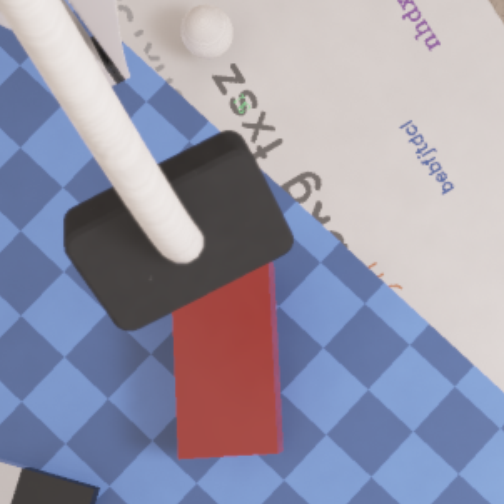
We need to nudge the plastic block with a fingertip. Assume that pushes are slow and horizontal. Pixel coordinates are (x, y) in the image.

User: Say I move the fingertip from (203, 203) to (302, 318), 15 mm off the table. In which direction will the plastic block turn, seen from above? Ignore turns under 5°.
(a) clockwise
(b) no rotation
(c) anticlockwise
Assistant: a
